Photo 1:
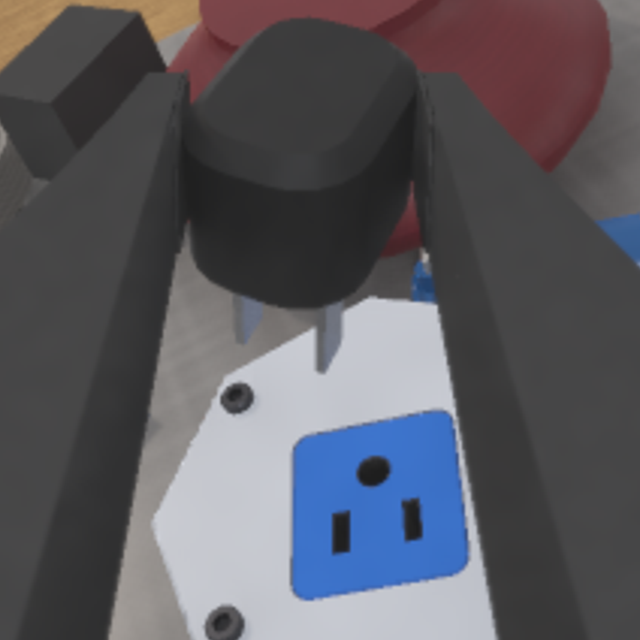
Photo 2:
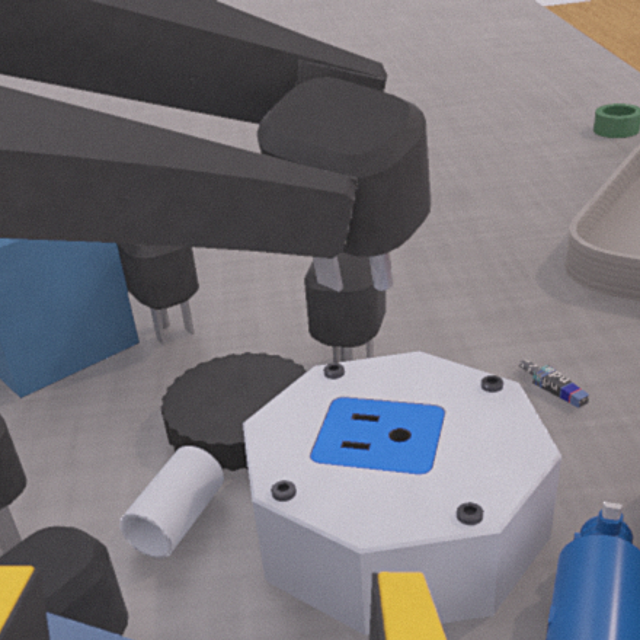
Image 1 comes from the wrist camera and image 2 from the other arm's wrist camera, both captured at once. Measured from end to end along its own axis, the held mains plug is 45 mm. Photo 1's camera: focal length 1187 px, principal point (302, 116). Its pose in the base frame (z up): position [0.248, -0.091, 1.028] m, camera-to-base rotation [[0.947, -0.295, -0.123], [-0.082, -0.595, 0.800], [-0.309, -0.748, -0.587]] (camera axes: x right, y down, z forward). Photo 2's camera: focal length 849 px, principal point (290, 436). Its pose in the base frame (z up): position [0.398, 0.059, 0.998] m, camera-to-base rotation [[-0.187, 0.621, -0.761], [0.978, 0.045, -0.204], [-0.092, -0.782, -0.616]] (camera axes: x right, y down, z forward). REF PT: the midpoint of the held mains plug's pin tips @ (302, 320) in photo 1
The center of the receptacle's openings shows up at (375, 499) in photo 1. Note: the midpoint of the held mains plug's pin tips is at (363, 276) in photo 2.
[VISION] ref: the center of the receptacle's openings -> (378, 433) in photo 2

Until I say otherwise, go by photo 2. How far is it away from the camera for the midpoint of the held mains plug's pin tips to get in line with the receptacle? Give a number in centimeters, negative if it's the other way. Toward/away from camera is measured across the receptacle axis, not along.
0.24
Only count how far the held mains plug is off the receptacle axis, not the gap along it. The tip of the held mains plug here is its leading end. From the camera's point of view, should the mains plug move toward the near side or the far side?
Toward the far side.
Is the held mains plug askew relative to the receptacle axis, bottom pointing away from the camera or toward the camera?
Away
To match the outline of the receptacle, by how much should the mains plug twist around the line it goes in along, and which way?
Anticlockwise, 24°.
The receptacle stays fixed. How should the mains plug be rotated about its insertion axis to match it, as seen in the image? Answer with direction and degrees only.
counterclockwise 24 degrees
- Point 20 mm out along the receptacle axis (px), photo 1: (342, 432)
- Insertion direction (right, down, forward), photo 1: [0.31, 0.75, 0.59]
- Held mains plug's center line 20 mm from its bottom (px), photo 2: (353, 211)
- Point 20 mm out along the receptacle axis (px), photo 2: (376, 373)
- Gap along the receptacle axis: 4.97 cm
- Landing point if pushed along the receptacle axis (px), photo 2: (370, 438)
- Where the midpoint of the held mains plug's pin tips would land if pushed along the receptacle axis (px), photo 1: (391, 505)
